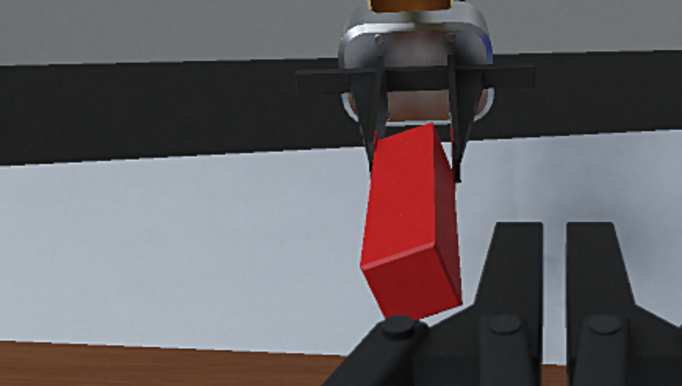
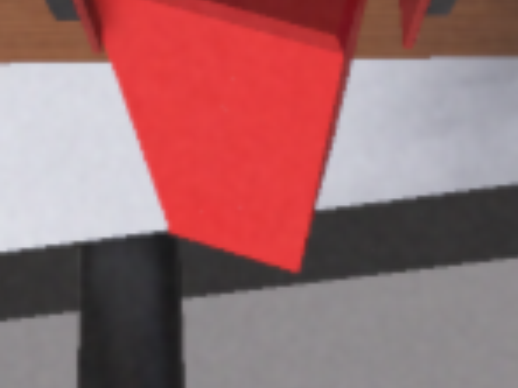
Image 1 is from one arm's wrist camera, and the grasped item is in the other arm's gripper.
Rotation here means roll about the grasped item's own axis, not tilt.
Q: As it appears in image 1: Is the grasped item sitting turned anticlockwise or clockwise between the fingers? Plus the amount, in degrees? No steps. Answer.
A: 18° anticlockwise
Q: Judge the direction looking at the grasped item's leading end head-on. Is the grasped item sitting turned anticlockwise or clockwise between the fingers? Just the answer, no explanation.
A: Anticlockwise
